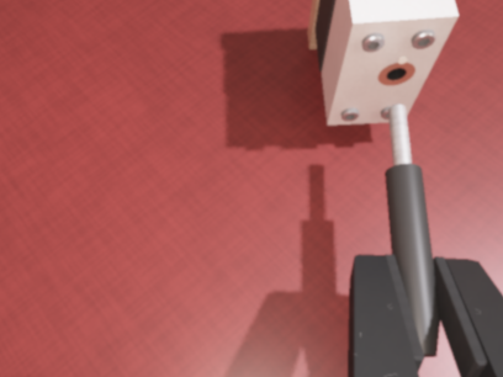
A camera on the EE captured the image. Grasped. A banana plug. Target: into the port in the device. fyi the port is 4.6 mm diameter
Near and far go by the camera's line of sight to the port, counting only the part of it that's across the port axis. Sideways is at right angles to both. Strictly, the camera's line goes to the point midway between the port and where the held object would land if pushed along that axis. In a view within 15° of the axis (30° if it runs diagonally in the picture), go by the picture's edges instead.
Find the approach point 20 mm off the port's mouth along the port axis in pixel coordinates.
x=409, y=144
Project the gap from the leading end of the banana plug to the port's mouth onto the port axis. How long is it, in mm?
7 mm
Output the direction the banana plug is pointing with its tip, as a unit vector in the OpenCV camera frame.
[0.09, -0.92, 0.39]
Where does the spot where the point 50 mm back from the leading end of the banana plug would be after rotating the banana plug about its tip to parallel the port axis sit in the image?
x=434, y=310
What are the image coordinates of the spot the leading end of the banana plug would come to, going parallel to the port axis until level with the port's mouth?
x=392, y=84
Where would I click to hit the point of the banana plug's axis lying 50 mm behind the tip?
x=417, y=310
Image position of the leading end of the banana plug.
x=396, y=107
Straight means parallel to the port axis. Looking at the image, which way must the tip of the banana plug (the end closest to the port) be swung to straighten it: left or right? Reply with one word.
left
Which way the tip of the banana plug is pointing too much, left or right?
It points too much to the right.
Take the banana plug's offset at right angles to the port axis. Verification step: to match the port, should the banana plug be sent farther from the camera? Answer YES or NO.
NO
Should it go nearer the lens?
Yes
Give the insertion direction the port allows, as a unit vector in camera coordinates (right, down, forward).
[0.02, -0.92, 0.40]
